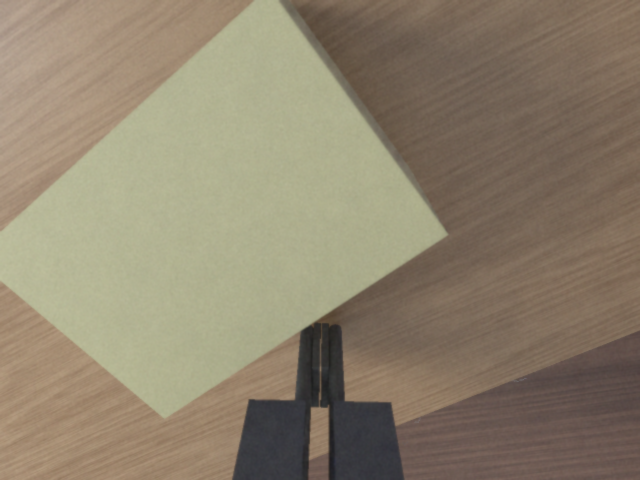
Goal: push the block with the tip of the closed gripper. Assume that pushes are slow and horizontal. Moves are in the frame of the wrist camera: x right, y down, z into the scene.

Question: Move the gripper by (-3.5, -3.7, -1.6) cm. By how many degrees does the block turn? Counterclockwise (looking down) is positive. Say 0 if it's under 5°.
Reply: -39
